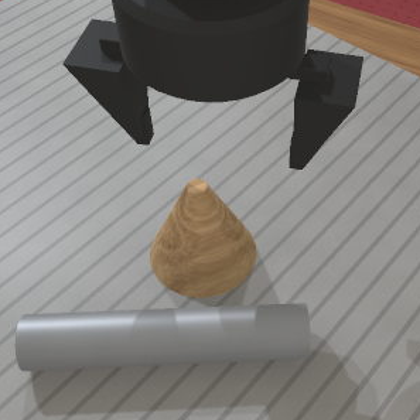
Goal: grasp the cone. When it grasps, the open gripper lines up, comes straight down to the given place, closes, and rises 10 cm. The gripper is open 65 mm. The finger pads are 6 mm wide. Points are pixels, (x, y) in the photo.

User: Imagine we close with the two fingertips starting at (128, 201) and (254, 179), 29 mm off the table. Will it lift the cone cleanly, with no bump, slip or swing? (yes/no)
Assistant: no
